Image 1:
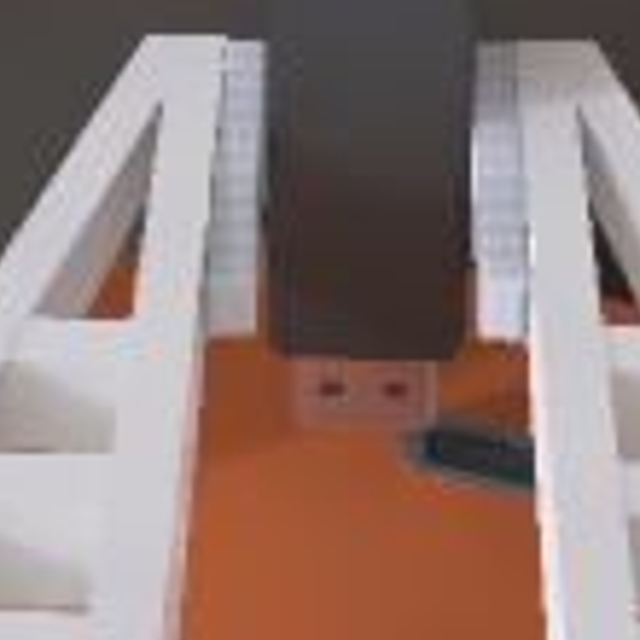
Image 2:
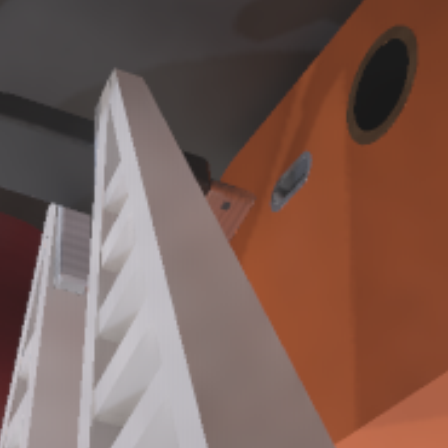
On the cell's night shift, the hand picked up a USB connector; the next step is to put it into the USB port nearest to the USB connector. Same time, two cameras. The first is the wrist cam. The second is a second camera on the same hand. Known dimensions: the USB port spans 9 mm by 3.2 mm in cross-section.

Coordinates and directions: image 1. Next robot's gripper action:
Turn the USB connector 17 degrees clockwise, as seen from its back end. Move the USB connector 7.3 mm right and 0.9 mm farther from the camera. Then guide it straight in.
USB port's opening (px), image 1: [487, 457]
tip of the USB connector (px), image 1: [364, 417]
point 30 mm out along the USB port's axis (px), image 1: [509, 39]
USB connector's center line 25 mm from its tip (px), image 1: [370, 66]
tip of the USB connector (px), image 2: [241, 217]
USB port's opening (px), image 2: [290, 182]
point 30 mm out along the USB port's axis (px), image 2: [76, 110]
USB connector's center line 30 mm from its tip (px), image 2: [29, 148]
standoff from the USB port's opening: 3.5 mm
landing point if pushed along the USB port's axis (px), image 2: [265, 225]
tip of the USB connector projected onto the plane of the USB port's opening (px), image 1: [363, 462]
